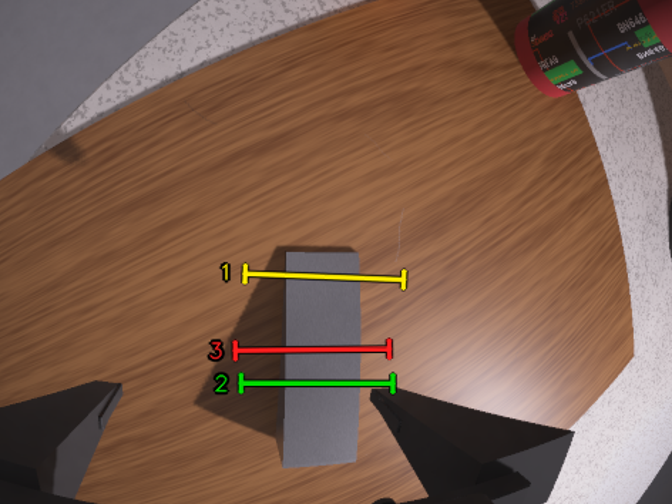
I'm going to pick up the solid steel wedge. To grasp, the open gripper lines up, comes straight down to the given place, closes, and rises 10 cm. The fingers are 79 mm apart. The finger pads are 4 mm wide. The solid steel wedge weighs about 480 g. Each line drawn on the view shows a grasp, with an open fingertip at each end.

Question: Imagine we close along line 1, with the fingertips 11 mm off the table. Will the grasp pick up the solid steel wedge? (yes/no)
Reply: no
